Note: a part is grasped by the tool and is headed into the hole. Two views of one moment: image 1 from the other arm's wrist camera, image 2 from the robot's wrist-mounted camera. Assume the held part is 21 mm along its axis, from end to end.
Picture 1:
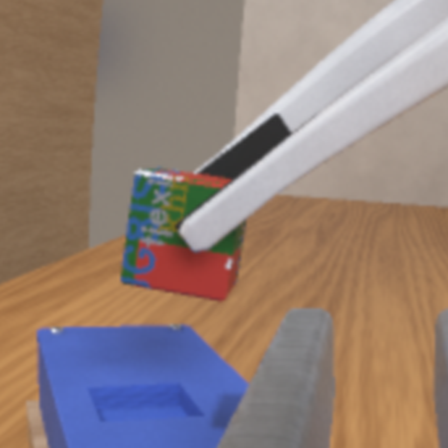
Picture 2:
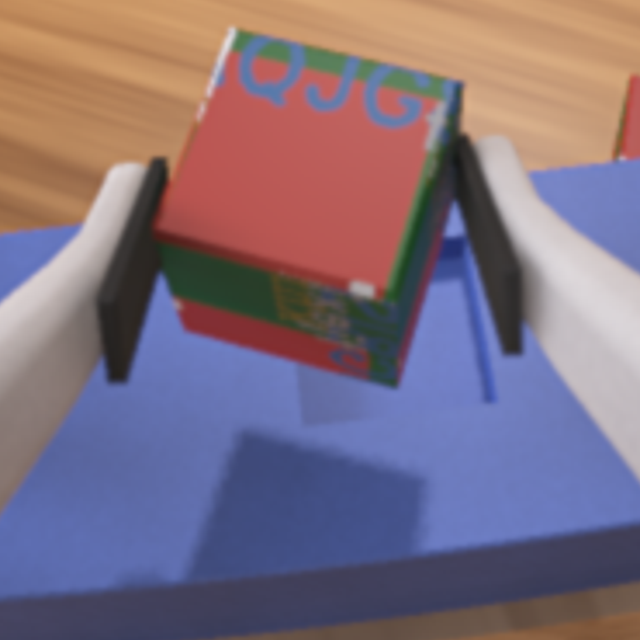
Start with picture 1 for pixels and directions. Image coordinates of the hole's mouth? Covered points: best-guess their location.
[142, 401]

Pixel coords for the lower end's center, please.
[181, 284]

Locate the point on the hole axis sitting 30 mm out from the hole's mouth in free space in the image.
[144, 258]

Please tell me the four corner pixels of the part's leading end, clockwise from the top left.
[124, 284], [145, 268], [233, 284], [221, 301]

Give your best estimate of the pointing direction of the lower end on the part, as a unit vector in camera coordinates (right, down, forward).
[-0.18, 0.98, 0.10]

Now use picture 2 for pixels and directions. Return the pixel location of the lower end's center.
[323, 264]

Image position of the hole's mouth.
[387, 327]

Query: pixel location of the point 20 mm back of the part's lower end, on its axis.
[310, 160]

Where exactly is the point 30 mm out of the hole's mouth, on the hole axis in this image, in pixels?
[388, 175]

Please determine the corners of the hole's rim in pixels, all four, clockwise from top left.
[282, 256], [466, 234], [498, 402], [302, 427]

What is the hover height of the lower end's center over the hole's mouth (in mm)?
26.1 mm

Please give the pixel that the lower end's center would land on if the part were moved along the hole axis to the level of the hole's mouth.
[331, 385]

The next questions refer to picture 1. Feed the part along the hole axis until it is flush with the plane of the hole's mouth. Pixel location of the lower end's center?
[179, 411]

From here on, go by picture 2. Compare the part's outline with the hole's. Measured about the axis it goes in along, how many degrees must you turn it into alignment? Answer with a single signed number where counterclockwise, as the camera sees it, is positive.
+24 degrees

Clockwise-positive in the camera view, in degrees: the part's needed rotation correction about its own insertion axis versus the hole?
-24°

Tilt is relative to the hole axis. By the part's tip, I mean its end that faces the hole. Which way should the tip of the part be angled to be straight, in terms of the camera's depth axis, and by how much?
Toward the camera, 6°

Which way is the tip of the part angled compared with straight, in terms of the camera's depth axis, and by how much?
Away from the camera, 6°

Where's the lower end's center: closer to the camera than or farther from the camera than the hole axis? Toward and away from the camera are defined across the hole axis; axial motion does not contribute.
Closer

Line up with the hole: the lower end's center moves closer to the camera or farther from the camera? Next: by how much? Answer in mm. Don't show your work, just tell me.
Farther, 6.9 mm

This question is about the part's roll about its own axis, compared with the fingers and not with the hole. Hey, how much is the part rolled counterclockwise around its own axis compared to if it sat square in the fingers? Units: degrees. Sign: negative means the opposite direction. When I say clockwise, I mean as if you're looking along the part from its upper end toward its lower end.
-20

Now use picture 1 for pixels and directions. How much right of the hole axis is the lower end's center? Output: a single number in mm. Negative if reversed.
7.5

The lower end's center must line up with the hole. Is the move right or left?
Left
